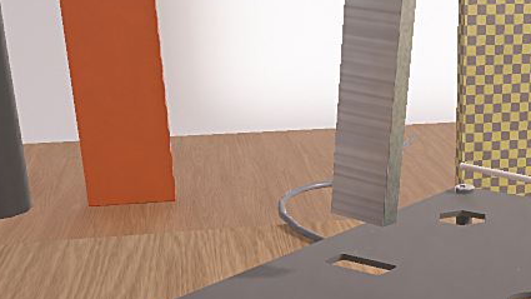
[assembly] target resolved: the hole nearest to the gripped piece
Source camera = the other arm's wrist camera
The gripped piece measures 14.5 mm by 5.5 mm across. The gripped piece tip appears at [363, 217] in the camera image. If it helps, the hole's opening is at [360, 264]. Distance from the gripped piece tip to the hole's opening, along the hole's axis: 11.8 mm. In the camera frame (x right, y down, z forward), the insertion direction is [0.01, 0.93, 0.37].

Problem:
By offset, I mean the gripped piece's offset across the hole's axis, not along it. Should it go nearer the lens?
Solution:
No

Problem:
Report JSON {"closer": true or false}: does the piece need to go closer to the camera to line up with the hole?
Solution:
{"closer": false}

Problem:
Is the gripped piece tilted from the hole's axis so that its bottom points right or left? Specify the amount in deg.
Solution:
5.6° left

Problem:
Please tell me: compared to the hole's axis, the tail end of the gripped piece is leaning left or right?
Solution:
right

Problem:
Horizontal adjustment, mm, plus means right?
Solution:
-1 mm
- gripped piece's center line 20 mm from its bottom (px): [370, 128]
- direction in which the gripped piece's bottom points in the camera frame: [-0.09, 0.93, 0.36]
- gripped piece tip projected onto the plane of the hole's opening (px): [364, 267]
